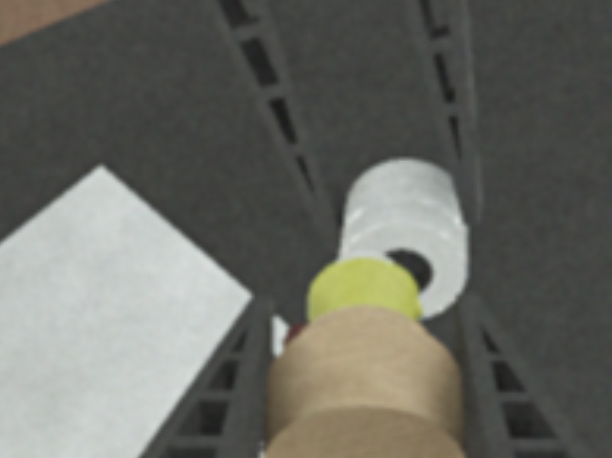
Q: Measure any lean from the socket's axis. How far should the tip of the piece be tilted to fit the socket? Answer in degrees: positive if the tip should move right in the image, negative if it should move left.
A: +4°
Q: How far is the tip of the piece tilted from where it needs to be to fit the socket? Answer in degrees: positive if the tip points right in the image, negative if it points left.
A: -4°
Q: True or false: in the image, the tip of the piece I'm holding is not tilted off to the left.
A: False
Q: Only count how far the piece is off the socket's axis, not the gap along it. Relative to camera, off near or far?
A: Near
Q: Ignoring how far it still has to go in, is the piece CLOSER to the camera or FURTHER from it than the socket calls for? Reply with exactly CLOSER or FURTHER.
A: CLOSER
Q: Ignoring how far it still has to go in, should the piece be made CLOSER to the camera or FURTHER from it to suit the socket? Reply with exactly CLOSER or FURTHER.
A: FURTHER
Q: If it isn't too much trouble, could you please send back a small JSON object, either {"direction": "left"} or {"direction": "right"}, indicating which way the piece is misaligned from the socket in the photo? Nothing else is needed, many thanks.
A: {"direction": "left"}
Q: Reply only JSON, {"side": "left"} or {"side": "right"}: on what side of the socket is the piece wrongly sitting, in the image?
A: {"side": "left"}
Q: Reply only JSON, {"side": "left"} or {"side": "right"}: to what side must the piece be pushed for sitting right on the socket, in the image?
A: {"side": "right"}
